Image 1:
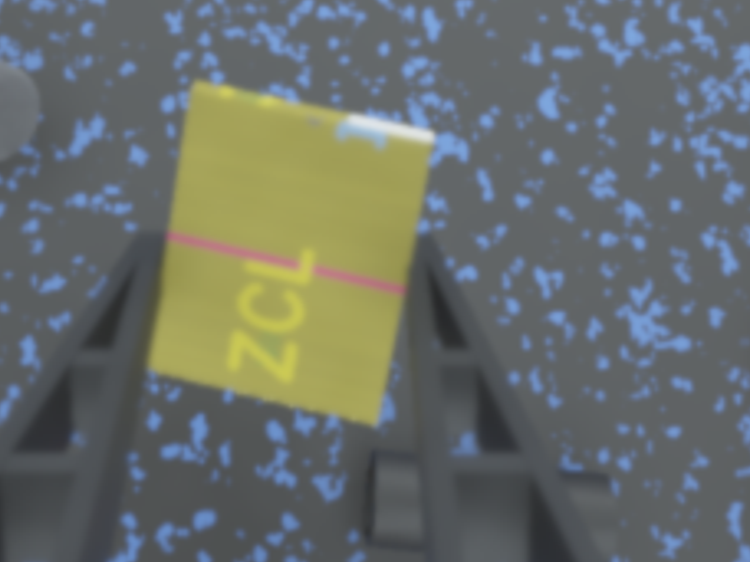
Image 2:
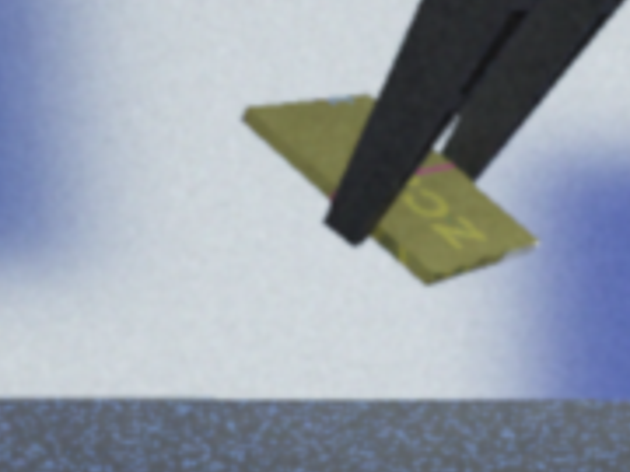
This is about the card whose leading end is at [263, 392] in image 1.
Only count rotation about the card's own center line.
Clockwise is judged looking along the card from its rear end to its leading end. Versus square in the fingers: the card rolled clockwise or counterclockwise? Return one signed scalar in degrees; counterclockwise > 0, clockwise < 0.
-8
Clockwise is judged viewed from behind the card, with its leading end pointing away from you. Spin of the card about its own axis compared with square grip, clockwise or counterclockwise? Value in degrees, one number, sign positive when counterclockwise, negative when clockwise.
-8
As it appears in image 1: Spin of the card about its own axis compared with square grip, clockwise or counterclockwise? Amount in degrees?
8° clockwise
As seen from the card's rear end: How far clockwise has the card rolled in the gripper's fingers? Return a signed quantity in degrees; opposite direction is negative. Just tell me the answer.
+8
